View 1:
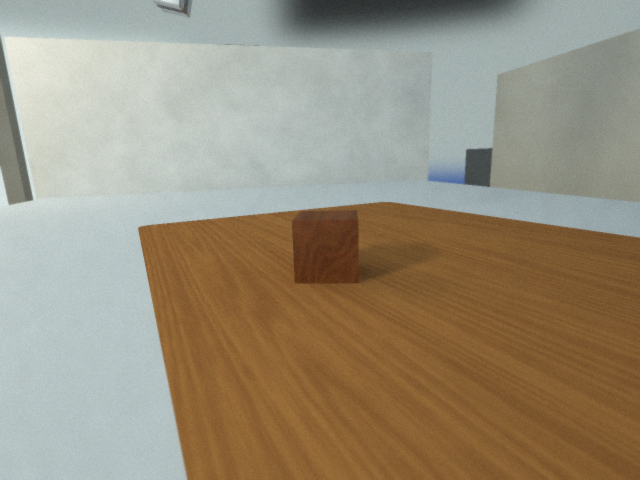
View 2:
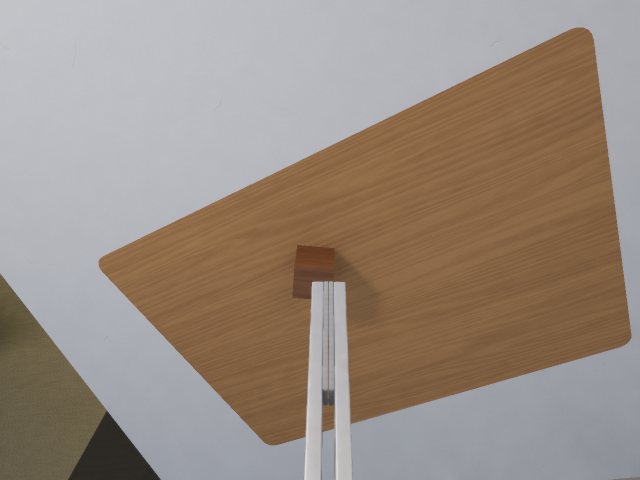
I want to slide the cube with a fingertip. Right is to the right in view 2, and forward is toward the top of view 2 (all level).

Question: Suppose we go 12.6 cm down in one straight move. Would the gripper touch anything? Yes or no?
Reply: Yes
